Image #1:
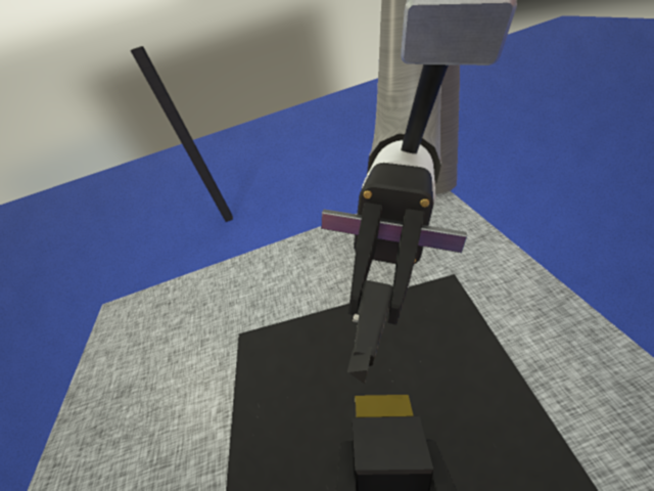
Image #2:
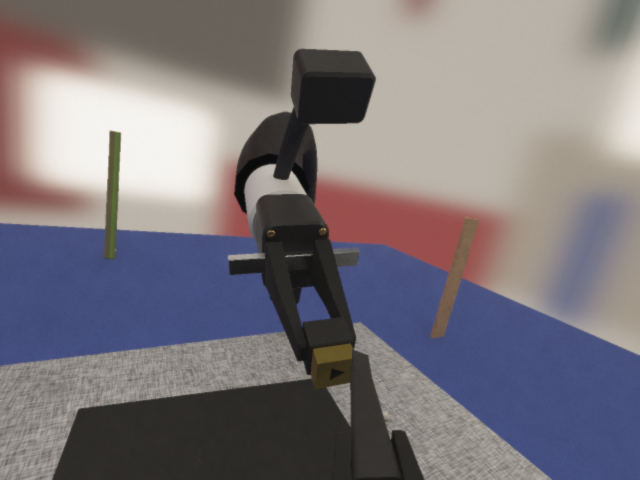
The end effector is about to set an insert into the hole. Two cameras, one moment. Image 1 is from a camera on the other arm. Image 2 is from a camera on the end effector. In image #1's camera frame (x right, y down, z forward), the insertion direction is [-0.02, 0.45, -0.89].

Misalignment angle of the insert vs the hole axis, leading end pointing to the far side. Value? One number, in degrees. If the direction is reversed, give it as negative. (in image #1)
0.6
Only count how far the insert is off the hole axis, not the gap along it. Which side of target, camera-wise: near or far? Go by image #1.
Near.
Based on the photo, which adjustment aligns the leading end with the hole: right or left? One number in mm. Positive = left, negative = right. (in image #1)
-6
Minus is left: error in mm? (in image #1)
-6 mm
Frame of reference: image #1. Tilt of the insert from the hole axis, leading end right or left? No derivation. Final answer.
left
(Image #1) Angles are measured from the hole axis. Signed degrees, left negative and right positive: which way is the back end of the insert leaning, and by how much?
+14.3°
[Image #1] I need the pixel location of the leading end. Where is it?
[359, 375]
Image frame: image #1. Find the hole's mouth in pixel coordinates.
[381, 411]
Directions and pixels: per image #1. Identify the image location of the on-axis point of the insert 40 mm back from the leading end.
[375, 300]
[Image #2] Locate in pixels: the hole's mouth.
[335, 373]
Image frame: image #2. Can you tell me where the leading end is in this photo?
[357, 355]
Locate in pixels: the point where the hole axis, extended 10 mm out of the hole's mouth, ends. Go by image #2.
[342, 394]
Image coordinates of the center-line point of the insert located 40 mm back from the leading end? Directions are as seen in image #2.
[373, 463]
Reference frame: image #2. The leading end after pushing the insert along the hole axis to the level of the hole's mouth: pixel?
[354, 349]
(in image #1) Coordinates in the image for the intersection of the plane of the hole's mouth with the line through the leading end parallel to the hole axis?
[360, 383]
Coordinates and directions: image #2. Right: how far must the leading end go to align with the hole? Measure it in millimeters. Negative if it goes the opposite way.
-11
